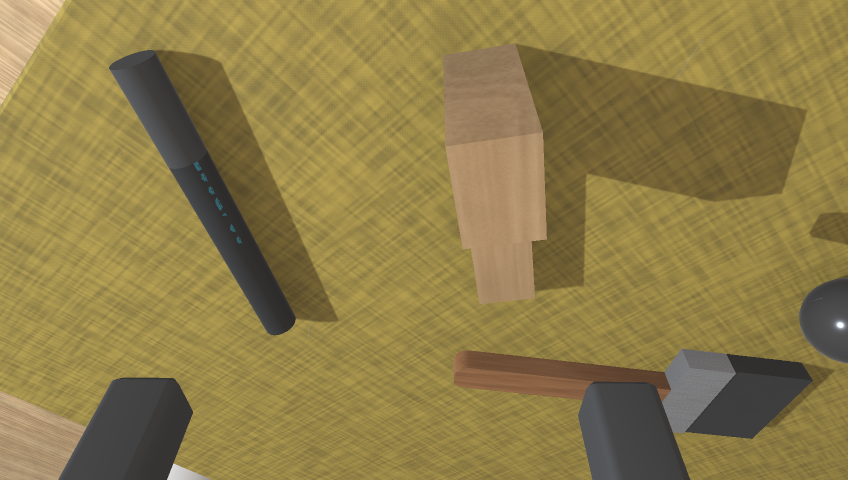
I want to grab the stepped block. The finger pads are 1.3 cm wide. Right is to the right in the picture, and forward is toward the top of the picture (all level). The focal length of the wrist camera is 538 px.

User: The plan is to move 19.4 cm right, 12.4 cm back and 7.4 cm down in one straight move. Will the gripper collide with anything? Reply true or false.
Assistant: false

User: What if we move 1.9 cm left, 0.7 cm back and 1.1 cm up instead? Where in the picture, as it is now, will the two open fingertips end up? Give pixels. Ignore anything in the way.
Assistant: (82, 459) and (487, 464)

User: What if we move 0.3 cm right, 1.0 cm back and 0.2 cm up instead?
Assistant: (215, 428) and (589, 432)
